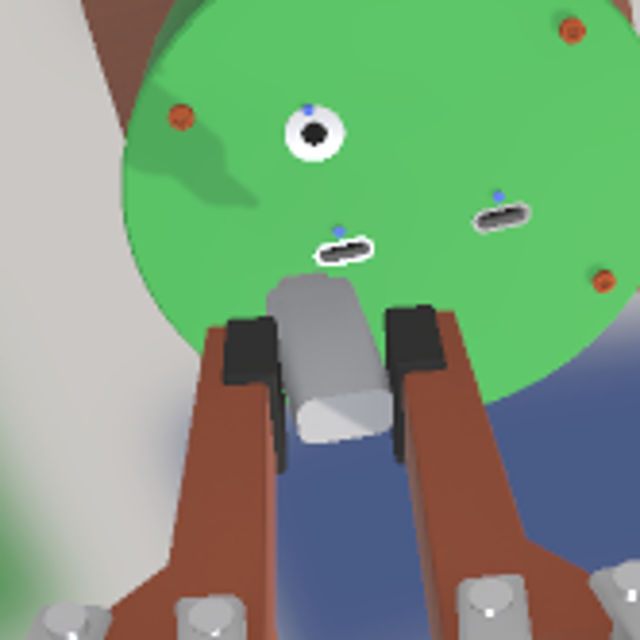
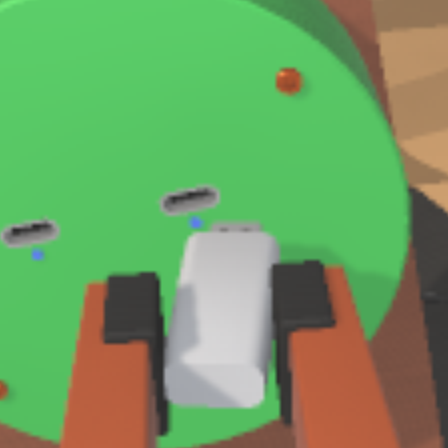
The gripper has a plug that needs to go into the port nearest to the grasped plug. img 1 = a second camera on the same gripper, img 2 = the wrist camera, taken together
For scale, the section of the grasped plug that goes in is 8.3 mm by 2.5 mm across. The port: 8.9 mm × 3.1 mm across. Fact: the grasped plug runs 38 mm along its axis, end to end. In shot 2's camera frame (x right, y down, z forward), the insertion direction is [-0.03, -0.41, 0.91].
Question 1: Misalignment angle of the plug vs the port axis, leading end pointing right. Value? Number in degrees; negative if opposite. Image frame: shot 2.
8.0
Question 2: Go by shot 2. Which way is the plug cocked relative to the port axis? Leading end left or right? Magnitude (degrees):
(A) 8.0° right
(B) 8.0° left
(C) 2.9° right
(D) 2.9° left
A
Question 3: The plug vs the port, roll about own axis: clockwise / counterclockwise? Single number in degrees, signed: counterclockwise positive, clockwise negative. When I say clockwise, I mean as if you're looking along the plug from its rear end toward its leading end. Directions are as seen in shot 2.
-9.2
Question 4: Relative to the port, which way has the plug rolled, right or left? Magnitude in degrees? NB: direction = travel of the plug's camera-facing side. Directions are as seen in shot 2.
9.2° right
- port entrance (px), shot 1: (344, 252)
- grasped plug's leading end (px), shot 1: (303, 279)
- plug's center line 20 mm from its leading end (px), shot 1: (324, 346)
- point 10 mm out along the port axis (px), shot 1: (347, 283)
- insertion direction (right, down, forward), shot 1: [-0.03, -0.41, 0.91]
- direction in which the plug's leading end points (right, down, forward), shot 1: [-0.17, -0.38, 0.91]
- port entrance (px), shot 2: (189, 200)
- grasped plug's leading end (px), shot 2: (236, 227)
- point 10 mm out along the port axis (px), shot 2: (191, 232)
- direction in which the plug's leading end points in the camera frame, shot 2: [0.11, -0.44, 0.89]
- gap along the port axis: 8.6 mm
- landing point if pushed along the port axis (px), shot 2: (233, 199)
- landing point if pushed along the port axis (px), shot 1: (302, 252)
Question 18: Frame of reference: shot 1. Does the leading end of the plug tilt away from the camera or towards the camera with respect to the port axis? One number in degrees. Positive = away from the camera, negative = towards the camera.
1.5
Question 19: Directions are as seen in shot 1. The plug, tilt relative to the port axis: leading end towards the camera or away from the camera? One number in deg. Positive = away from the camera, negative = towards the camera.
1.5
